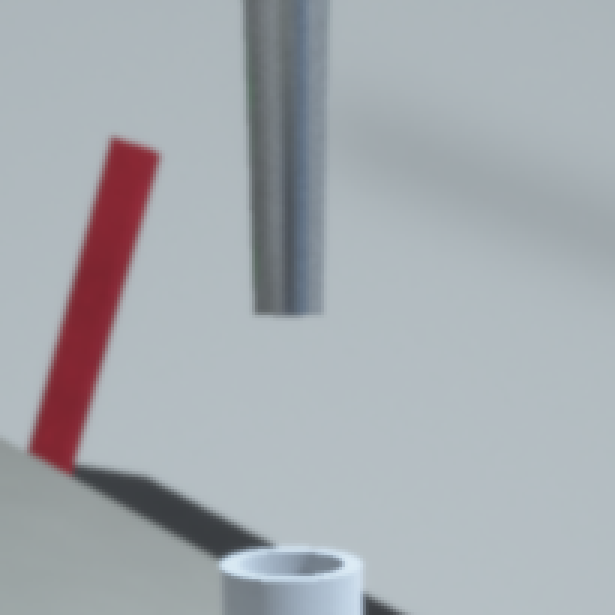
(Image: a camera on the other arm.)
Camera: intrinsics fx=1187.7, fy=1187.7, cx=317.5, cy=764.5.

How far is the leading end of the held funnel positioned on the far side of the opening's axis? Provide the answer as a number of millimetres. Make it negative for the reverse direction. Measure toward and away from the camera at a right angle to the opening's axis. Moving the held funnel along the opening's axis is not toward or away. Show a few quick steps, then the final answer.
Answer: Tip at [288, 314], opening at [291, 563]
Gap along the axis ≈ 23.9 mm
Pushed straight in, it lands at [291, 563]
Its miss has a component of 0.0 px away from the camera
Scale that way ≈ 2.29 px/mm
Offset = 0.0 / 2.29 = 0.0 mm
=> 0.0
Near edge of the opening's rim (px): [291, 576]
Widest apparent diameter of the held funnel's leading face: 70 px
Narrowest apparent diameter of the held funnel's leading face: 3 px
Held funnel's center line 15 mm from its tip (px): [287, 135]
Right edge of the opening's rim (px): [344, 563]
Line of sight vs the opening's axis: 77°
